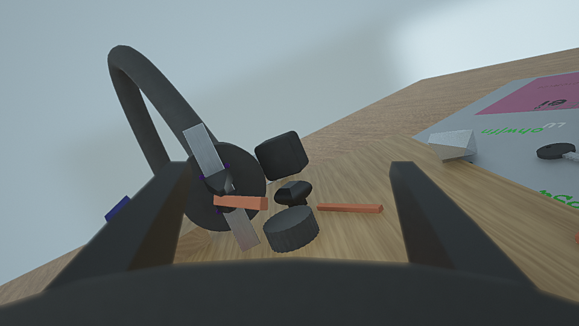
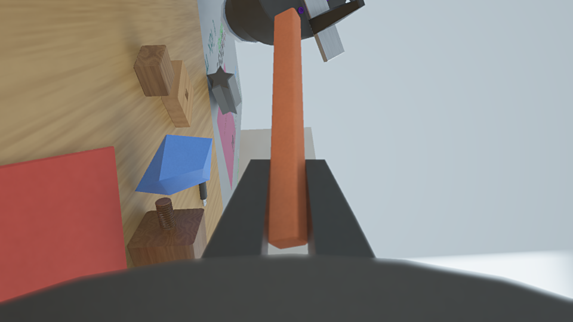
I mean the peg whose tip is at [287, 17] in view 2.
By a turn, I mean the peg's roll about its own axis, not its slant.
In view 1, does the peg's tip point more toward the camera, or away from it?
toward

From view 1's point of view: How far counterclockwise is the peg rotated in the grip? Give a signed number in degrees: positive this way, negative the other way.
-29
